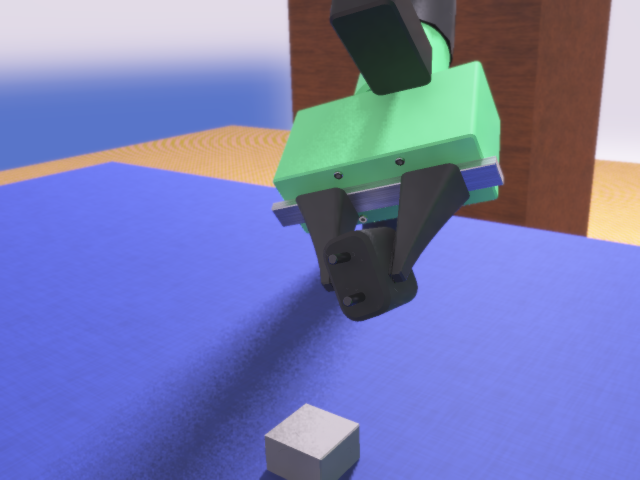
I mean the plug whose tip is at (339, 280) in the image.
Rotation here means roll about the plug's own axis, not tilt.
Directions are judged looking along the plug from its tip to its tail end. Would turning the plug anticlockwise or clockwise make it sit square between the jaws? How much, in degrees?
Clockwise, 11°
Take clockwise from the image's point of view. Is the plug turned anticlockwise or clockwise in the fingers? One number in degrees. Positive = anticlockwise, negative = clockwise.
11
